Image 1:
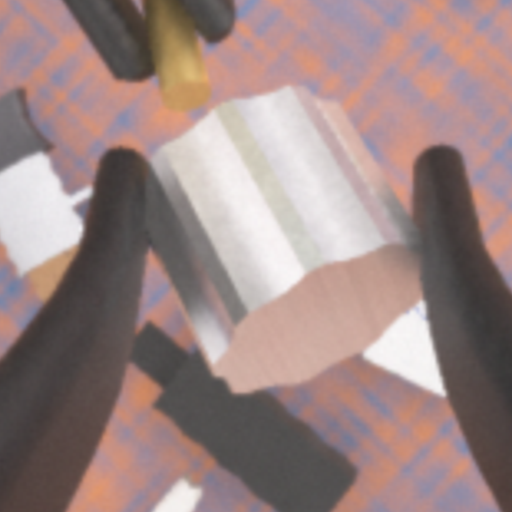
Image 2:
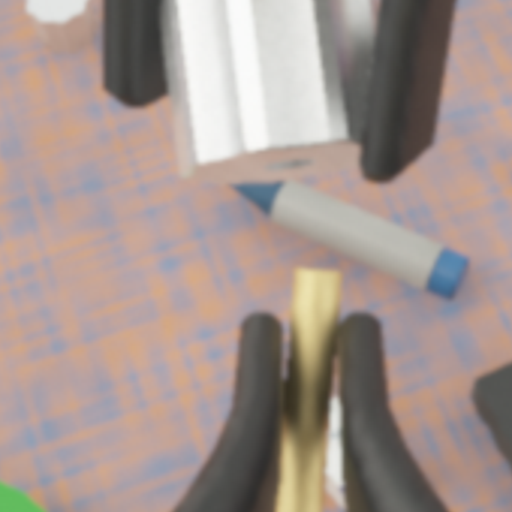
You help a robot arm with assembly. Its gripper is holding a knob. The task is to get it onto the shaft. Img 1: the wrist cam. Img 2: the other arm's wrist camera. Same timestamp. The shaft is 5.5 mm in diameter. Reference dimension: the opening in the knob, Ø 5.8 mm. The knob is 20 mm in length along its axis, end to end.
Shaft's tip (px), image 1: (187, 96)
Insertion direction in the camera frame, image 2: [-0.08, 1.00, 0.04]

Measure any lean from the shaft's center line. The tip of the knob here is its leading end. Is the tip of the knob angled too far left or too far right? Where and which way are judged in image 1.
Too far left

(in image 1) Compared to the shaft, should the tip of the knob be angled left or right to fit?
Right.
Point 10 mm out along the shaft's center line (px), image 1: (204, 170)
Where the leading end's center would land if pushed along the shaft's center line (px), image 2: (281, 267)
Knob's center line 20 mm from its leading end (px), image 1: (327, 321)
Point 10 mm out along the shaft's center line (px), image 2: (325, 180)
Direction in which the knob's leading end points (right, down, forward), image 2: [0.13, 0.99, -0.05]
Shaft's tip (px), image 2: (318, 270)
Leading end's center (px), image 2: (289, 164)

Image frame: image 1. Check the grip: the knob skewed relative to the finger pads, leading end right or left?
Left
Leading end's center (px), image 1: (239, 163)
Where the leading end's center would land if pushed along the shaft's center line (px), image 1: (217, 78)

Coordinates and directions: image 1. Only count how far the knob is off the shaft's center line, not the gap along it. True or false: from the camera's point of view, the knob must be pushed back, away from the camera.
True

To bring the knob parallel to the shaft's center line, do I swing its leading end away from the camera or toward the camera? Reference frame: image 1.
Away

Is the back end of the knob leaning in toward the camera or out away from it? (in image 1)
away
